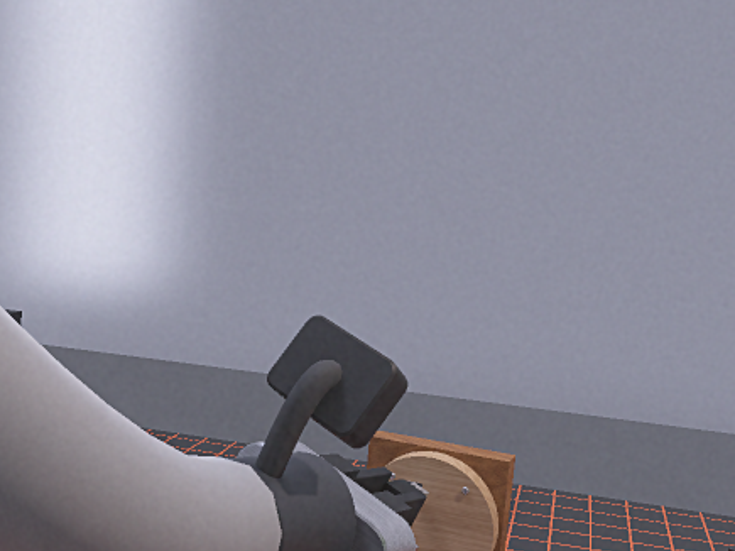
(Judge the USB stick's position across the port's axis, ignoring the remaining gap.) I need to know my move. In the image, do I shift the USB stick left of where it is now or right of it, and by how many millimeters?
Left of it, 6.6 mm
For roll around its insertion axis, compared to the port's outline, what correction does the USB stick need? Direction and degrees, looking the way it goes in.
Counterclockwise 21°
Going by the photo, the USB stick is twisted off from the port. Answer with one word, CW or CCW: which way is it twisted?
CW
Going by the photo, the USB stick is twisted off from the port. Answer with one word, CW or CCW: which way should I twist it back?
CCW
